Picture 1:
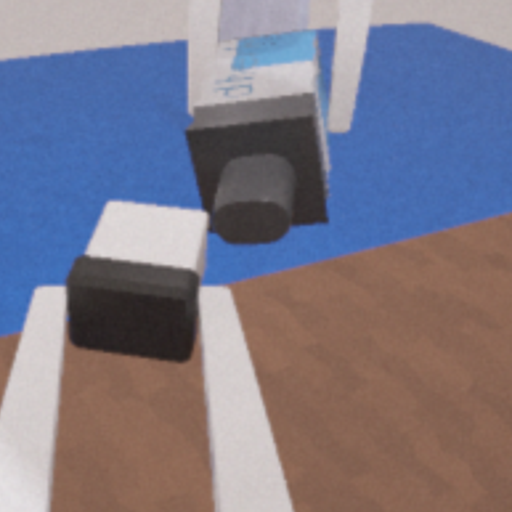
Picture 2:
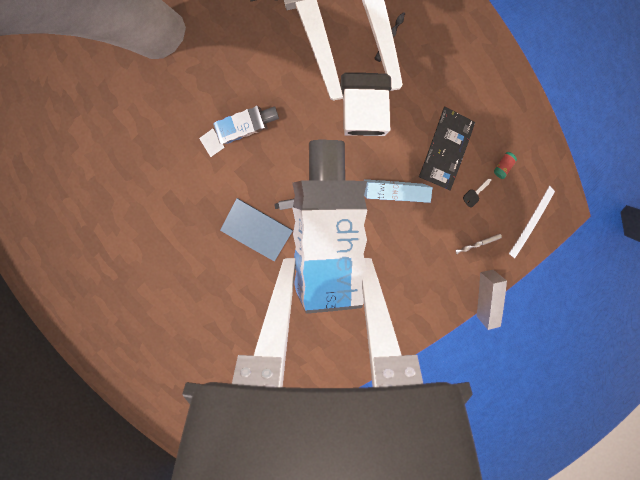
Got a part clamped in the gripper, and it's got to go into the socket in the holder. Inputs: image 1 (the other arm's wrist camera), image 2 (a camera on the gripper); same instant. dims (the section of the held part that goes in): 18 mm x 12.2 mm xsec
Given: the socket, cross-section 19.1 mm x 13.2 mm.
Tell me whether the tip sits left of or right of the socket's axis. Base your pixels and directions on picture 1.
right
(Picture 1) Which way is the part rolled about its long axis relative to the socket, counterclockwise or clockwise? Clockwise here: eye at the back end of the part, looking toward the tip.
clockwise
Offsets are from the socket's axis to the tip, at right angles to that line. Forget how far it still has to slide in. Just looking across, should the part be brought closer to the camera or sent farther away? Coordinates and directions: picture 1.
farther away
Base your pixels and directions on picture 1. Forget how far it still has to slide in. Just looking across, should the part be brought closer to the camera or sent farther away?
farther away
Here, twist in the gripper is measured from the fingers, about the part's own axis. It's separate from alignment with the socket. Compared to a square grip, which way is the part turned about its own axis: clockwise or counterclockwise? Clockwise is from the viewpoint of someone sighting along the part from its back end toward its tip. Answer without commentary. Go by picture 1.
clockwise
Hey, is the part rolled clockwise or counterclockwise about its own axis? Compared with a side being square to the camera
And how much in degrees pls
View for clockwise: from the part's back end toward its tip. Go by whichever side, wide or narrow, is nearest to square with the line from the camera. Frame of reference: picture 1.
clockwise, 18°
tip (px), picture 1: (250, 223)
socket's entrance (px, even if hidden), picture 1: (157, 236)
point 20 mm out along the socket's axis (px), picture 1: (172, 189)
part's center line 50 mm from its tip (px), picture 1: (267, 121)
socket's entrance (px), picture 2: (366, 133)
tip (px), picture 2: (326, 141)
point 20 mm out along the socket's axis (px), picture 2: (366, 172)
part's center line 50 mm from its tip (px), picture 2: (327, 241)
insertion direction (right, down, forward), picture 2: [-0.01, -0.99, -0.15]
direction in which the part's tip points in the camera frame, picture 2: [-0.01, -0.99, -0.15]
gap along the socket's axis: 0.51 cm
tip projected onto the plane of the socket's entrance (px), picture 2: (326, 131)
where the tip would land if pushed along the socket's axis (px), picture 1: (248, 236)
